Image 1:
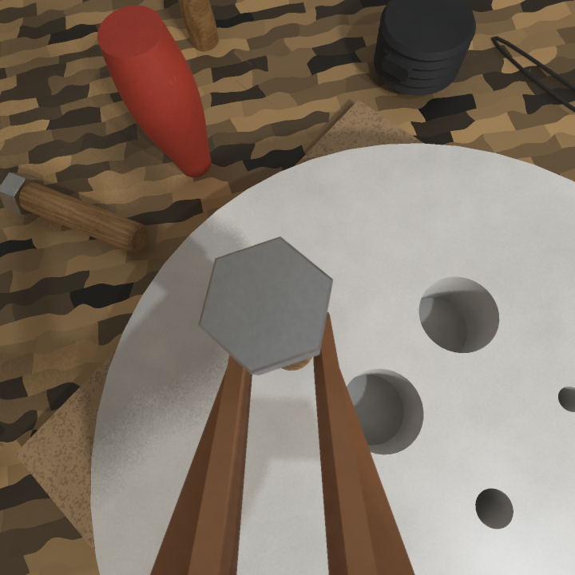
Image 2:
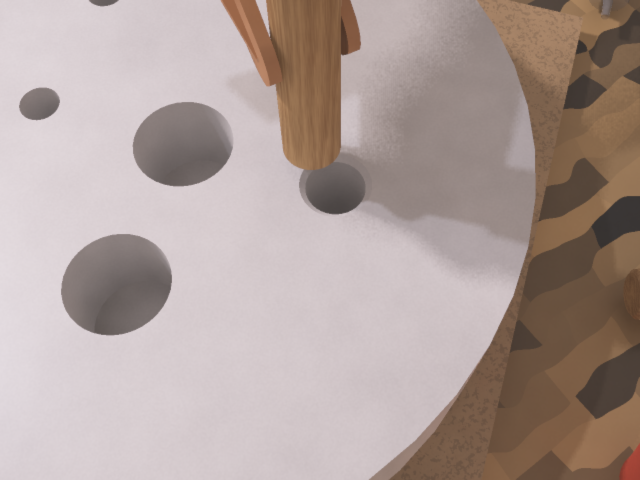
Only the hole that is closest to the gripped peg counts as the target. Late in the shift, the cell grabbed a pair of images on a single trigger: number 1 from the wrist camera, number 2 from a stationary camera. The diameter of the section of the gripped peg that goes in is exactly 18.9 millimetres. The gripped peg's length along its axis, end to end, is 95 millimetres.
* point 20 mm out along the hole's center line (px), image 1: (281, 316)
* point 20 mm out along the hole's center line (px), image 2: (336, 151)
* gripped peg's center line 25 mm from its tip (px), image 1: (288, 341)
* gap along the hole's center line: 9.0 mm
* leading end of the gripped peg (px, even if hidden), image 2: (311, 148)
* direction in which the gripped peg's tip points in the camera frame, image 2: [0.02, 0.47, 0.88]
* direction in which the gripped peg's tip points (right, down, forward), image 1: [0.06, 0.24, 0.97]
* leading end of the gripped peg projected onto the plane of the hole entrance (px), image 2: (312, 162)
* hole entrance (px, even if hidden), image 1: (284, 326)

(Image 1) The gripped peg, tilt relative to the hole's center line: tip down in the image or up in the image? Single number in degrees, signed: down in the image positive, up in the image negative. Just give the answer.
-2
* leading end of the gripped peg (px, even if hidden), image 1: (291, 347)

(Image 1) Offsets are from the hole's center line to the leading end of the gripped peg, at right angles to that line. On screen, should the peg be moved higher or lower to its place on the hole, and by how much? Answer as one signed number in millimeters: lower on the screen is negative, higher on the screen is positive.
+10.9 mm

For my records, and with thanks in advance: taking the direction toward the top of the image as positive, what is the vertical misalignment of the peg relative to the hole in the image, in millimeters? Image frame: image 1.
-10.9 mm
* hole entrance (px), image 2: (335, 184)
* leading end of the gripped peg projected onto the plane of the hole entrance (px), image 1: (292, 350)
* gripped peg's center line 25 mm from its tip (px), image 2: (309, 99)
